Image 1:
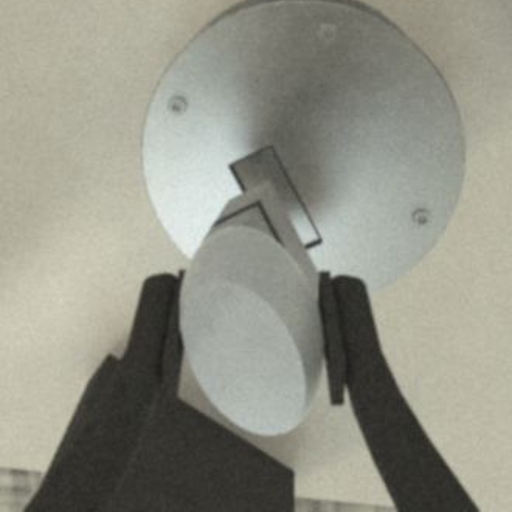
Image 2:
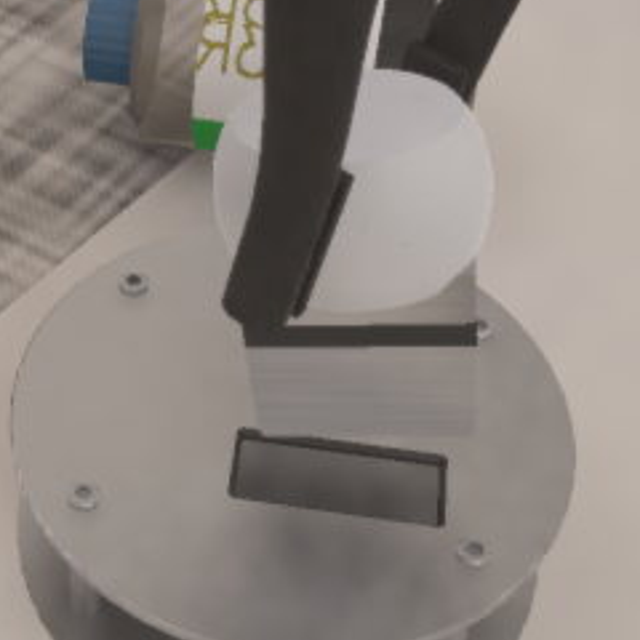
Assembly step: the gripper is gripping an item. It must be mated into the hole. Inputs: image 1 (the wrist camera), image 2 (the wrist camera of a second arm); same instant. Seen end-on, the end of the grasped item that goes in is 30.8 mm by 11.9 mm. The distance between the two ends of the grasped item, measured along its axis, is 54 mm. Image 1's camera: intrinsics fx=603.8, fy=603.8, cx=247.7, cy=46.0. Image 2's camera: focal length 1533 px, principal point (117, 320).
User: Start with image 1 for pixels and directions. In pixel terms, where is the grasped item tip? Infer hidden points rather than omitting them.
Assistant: (277, 241)
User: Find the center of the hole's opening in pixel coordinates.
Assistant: (275, 204)
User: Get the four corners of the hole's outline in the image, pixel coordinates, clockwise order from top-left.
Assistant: (231, 166), (269, 148), (319, 241), (281, 257)
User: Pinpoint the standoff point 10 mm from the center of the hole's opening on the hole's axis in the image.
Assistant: (274, 221)
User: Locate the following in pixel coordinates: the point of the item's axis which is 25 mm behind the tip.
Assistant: (265, 283)
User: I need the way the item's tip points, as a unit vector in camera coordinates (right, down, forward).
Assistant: [0.16, -0.04, 0.99]
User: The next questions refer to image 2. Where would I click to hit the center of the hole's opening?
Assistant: (338, 475)
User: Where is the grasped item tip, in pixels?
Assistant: (367, 406)
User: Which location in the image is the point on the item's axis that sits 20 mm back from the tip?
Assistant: (359, 309)
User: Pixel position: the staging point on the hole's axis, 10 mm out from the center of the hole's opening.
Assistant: (345, 435)
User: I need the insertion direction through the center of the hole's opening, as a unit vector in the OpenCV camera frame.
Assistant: [0.00, 0.68, 0.73]
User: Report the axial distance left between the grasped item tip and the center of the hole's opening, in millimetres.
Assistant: 17.1
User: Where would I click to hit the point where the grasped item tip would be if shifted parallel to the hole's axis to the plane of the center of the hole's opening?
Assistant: (353, 477)
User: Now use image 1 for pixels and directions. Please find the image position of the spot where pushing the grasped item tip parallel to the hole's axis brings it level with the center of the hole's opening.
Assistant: (280, 210)
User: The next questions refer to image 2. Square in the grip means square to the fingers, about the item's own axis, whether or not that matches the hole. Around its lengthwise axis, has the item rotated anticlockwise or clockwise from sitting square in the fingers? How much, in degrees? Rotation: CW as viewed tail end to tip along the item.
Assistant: 29° anticlockwise
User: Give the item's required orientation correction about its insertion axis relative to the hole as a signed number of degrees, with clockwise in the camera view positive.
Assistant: 2°
